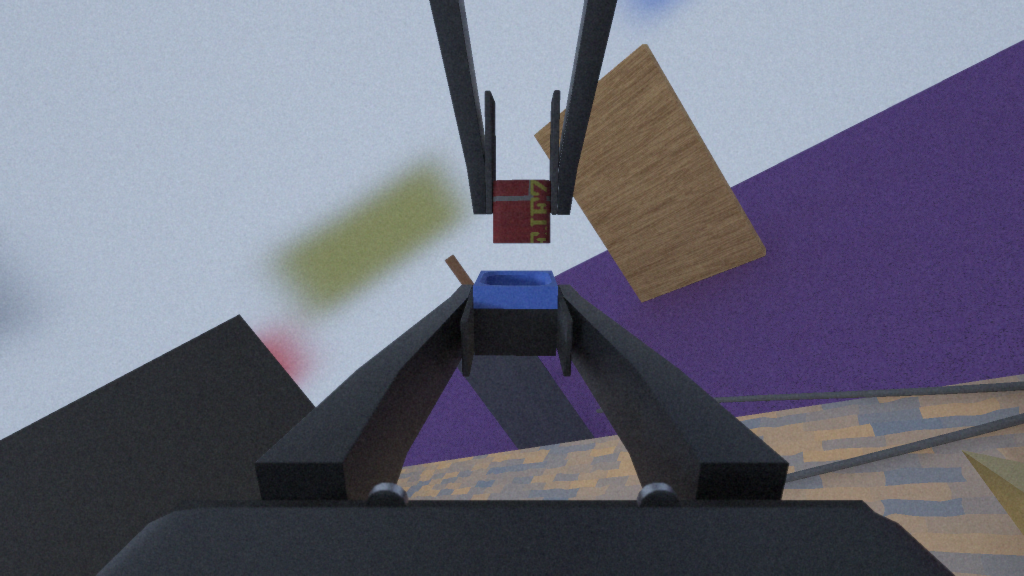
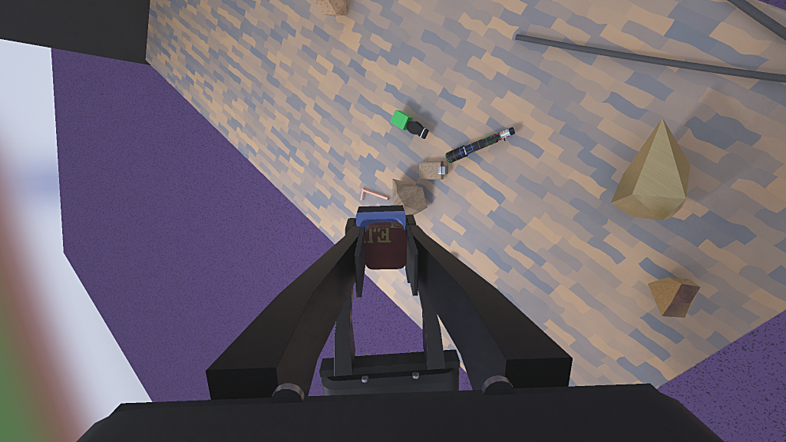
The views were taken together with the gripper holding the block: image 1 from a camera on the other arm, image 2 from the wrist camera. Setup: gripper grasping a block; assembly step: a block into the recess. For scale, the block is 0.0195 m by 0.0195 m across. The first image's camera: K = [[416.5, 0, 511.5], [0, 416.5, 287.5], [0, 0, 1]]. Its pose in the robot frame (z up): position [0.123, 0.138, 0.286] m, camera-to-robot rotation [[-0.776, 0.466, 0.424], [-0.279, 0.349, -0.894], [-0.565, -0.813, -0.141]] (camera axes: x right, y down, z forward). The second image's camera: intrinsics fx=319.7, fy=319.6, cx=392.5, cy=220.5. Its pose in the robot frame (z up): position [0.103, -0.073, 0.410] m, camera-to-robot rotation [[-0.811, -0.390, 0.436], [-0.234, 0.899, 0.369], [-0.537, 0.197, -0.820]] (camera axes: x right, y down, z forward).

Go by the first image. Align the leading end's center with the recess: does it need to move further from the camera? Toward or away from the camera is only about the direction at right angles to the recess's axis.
no
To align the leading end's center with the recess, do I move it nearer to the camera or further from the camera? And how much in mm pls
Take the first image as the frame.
3 mm nearer
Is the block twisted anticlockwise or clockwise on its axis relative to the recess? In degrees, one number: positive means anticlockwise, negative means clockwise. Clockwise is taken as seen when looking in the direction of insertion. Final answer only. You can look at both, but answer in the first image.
-1
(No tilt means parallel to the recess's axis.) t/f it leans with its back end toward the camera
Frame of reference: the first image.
false
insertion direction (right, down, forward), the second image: [-0.04, -0.25, 0.97]
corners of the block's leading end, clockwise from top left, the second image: (366, 222), (403, 221), (404, 258), (367, 259)
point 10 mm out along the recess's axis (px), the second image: (381, 244)
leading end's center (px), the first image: (522, 243)
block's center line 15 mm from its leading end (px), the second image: (385, 246)
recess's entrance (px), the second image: (381, 238)
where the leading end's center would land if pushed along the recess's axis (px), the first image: (521, 276)
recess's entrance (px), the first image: (516, 277)
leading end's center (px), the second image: (385, 240)
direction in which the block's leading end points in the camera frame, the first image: [0.00, 1.00, 0.10]
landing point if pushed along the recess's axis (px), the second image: (385, 233)
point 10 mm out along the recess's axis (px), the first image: (516, 249)
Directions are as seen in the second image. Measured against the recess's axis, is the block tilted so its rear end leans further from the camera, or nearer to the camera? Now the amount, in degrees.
8° nearer
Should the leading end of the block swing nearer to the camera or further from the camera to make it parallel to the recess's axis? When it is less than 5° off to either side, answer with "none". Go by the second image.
nearer
